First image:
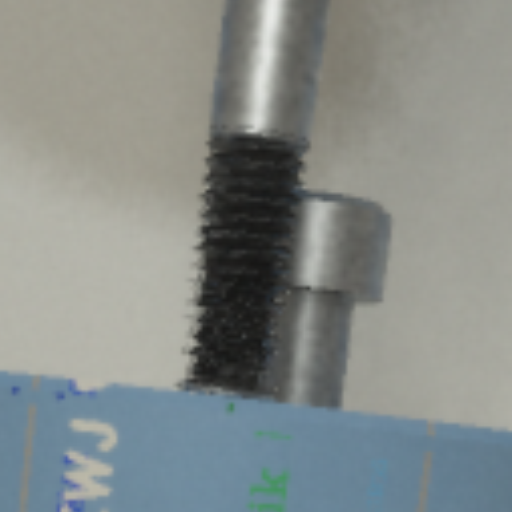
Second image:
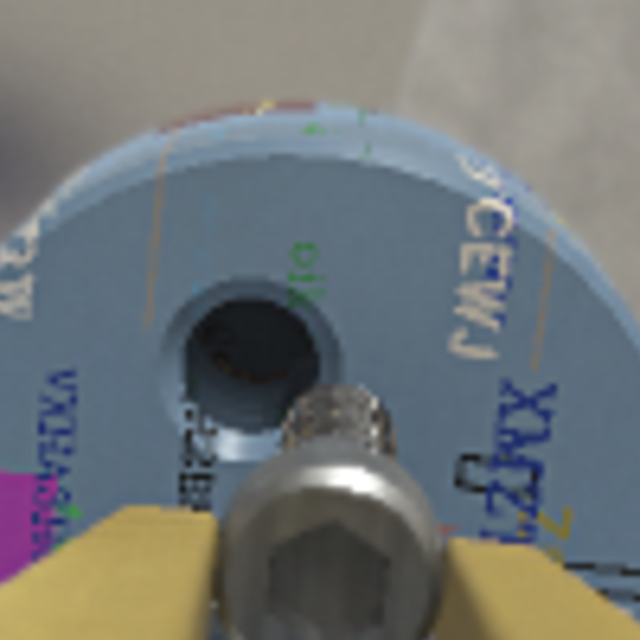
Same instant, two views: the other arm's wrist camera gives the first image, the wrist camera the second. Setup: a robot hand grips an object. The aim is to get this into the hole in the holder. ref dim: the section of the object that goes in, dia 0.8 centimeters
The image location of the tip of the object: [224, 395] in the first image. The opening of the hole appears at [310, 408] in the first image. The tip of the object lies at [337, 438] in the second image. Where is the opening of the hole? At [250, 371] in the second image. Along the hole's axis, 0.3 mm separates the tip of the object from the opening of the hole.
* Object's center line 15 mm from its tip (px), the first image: [251, 195]
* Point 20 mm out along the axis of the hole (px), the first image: [343, 132]
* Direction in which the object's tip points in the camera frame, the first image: [-0.14, 0.97, 0.18]
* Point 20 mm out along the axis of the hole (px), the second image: [239, 438]
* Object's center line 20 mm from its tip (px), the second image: [333, 502]
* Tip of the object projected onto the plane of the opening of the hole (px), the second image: [337, 437]
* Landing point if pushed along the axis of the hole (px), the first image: [223, 398]
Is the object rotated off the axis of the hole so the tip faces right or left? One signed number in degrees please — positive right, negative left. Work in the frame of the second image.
1
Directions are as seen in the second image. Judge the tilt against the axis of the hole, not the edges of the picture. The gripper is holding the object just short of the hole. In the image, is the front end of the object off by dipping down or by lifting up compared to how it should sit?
down
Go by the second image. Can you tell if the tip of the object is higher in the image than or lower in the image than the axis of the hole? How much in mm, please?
5 mm lower
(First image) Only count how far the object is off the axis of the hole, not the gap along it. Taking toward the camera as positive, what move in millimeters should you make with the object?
4 mm
